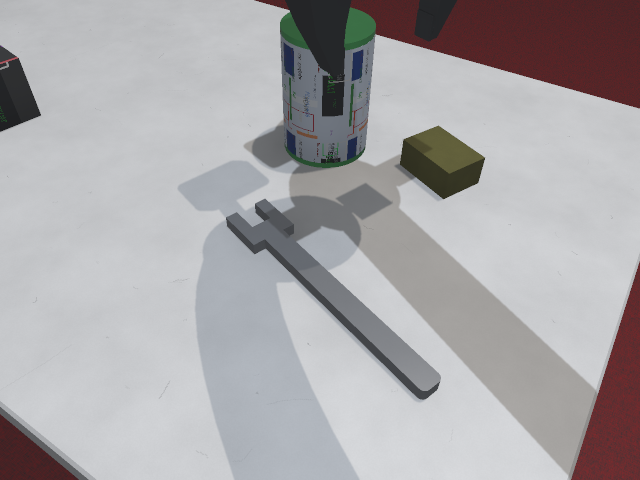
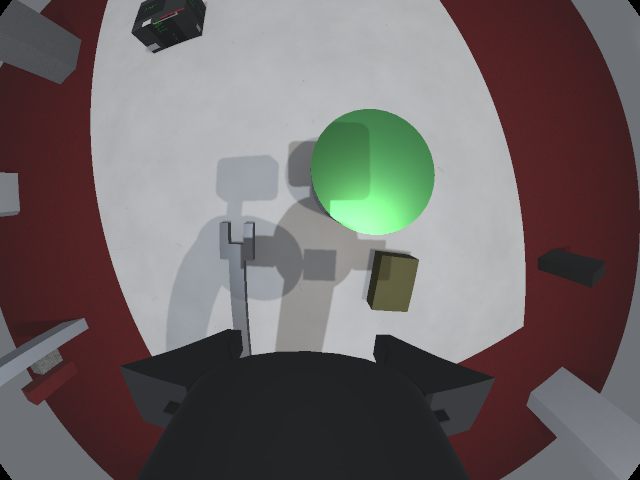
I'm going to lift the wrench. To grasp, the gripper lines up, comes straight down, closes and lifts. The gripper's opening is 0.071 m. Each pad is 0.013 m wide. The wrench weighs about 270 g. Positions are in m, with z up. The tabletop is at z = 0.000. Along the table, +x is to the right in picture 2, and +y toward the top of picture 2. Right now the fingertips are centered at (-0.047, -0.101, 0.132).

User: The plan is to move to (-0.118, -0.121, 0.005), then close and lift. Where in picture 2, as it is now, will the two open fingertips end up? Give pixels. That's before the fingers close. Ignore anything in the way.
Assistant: (213, 292) and (276, 297)

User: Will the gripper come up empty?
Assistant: No

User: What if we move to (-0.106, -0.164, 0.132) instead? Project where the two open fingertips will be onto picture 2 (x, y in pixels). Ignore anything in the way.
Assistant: (179, 403) and (275, 421)

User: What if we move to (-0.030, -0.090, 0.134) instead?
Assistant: (270, 325) and (406, 326)

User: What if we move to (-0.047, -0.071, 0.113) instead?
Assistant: (245, 277) and (369, 282)

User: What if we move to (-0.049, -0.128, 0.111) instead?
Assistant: (252, 358) and (359, 361)

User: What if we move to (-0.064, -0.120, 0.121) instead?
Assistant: (224, 355) and (339, 363)

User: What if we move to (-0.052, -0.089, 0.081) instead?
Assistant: (251, 289) and (351, 293)

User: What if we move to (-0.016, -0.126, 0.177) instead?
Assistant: (297, 440) and (449, 424)

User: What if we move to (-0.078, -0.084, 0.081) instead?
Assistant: (217, 281) and (314, 287)
